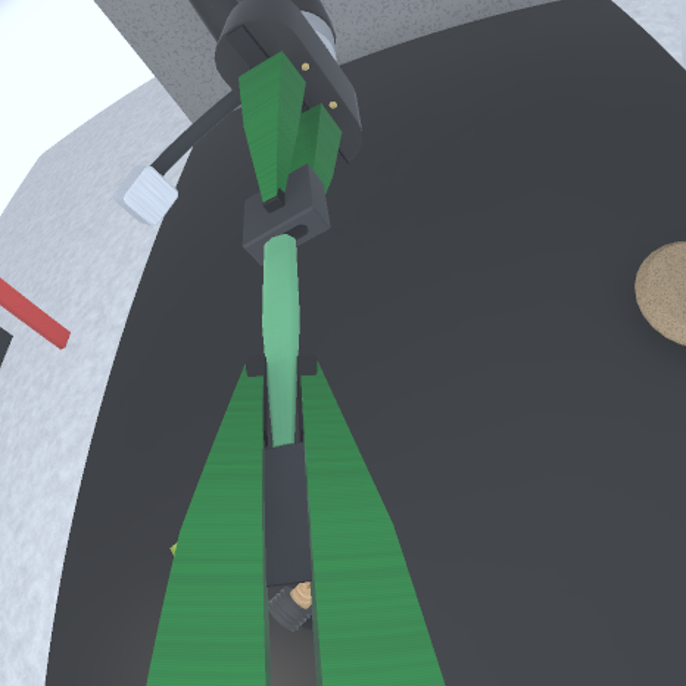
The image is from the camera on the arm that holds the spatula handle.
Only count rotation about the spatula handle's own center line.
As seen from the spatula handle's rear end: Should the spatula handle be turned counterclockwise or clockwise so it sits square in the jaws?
Clockwise
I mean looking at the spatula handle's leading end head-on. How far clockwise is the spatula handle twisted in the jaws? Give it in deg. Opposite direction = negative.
17
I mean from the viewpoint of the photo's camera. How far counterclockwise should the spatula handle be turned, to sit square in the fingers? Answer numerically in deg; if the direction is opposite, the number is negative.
-17
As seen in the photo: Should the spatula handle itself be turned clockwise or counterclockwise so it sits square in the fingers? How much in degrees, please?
Clockwise, 17°
